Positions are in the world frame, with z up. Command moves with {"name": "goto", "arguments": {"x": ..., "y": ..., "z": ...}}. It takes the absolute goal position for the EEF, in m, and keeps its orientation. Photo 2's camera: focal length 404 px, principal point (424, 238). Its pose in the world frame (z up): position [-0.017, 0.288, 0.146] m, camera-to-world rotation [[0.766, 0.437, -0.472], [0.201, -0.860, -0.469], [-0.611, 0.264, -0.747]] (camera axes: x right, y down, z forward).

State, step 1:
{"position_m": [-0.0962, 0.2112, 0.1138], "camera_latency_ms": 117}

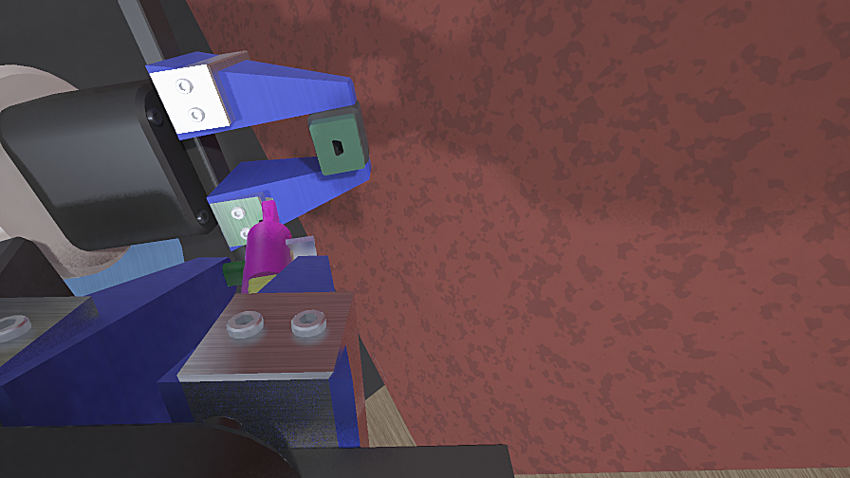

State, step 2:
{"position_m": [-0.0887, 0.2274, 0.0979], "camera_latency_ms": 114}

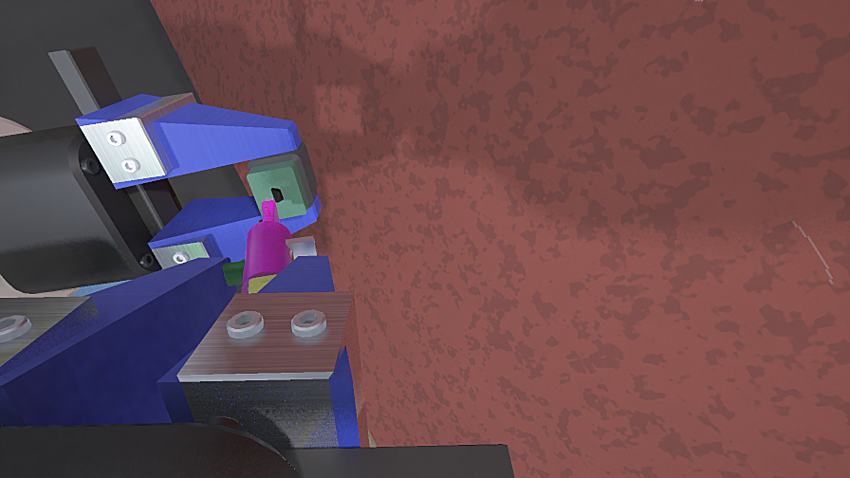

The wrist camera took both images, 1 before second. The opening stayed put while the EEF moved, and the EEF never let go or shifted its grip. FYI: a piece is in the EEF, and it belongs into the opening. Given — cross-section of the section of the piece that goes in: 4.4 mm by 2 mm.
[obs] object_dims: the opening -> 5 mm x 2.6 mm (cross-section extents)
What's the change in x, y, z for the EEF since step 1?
[0.0075, 0.0162, -0.0159]
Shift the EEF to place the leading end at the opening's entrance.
{"name": "goto", "arguments": {"x": -0.0917, "y": 0.2278, "z": 0.0936}}
